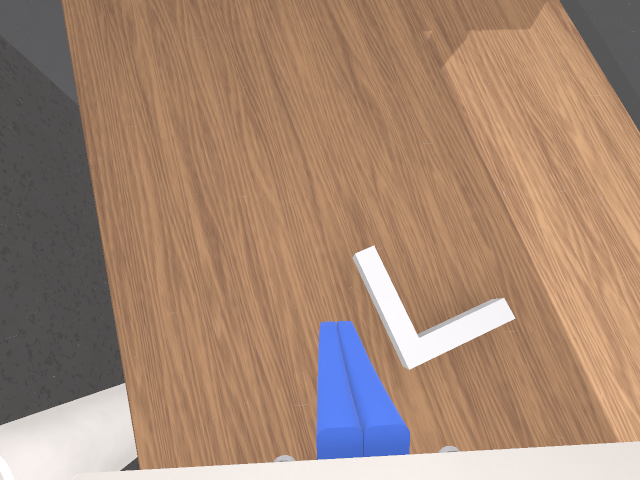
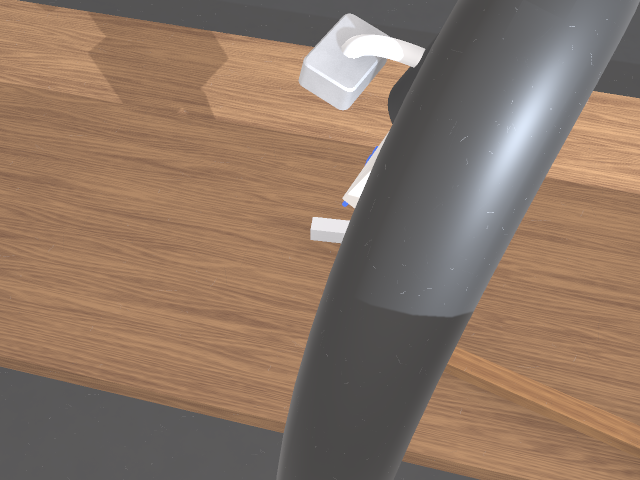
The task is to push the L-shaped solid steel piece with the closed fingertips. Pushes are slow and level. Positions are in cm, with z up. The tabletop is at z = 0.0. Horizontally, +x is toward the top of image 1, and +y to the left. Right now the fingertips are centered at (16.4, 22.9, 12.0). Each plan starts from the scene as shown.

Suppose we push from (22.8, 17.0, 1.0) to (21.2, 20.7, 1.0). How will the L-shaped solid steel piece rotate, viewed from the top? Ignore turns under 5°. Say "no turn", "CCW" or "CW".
CCW

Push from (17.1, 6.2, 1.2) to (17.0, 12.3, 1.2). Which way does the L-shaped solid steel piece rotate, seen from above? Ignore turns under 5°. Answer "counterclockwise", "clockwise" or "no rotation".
no rotation

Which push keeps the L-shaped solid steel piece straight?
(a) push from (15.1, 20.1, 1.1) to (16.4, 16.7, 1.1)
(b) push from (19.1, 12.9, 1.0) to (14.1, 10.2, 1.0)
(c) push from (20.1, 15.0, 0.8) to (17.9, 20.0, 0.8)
(a)

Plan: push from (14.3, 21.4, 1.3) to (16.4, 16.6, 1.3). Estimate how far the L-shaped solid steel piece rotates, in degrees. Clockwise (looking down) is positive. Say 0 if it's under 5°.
0

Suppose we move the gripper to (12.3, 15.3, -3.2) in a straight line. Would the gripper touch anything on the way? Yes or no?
Yes

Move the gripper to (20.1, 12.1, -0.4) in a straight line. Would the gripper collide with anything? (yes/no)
yes

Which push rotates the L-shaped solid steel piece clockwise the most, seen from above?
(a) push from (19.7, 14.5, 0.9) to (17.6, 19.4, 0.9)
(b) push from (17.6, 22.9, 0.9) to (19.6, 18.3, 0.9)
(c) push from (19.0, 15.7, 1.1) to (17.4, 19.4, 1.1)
(b)

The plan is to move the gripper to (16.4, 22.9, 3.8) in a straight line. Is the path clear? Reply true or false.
true

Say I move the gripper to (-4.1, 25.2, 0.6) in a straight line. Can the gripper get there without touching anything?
No.
